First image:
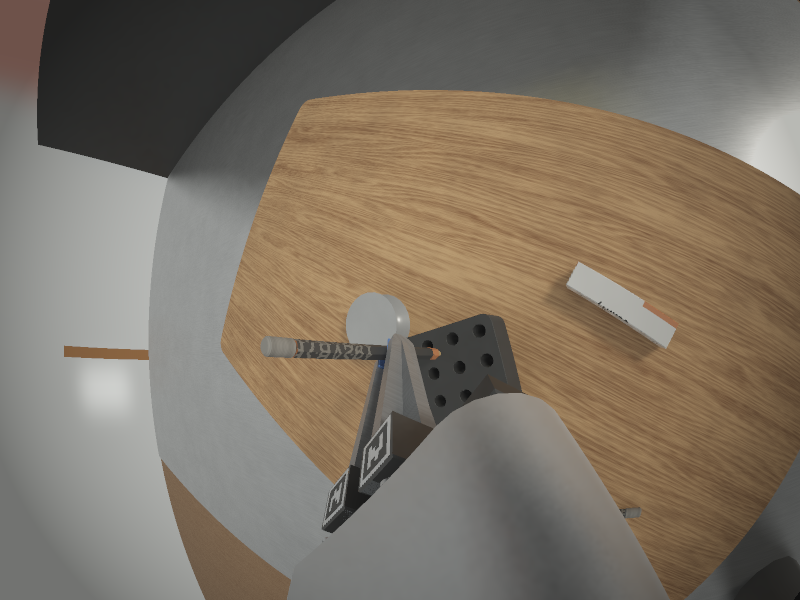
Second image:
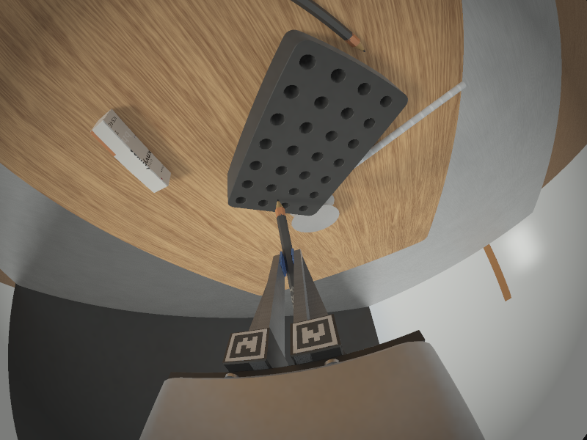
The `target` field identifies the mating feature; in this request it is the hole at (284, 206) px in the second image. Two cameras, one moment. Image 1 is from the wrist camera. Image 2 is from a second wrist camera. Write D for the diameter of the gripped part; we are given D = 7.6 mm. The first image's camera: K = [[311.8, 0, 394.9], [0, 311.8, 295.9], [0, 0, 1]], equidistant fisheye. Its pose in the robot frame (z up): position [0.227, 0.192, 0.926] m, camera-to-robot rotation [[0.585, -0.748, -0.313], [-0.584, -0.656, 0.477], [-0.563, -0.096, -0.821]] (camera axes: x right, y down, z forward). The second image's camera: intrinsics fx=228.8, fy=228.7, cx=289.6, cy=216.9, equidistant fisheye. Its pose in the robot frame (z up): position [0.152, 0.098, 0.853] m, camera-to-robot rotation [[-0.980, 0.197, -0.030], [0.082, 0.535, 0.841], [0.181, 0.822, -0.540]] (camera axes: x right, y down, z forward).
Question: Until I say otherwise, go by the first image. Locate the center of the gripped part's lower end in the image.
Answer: (441, 353)
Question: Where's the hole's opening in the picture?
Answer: (427, 346)
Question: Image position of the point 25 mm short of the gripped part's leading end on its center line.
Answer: (420, 353)
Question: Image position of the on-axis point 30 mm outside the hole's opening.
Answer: (403, 348)
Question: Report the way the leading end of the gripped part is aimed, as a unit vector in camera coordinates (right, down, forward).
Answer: [0.61, 0.16, 0.78]
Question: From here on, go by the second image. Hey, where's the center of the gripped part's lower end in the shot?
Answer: (277, 199)
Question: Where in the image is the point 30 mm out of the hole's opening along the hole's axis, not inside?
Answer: (290, 236)
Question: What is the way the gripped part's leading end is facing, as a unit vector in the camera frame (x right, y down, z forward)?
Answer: [-0.18, -0.87, 0.46]
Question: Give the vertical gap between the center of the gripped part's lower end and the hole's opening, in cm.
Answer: 0.02
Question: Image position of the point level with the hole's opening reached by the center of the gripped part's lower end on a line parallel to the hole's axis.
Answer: (277, 199)
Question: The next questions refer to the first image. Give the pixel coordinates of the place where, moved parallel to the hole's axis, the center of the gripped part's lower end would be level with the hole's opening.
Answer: (441, 353)
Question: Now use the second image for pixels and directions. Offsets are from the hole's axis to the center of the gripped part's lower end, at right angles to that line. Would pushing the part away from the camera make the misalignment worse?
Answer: No
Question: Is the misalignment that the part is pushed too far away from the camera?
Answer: No
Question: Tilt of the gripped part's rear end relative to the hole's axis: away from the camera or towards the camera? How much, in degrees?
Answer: 5° away
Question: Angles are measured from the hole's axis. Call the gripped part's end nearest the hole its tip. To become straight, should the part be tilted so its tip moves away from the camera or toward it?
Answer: It should be tilted so its tip moves away from the camera.
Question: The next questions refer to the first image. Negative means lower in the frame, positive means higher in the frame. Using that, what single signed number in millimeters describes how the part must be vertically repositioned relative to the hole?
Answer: +6.1 mm
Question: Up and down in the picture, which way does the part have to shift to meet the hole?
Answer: Up
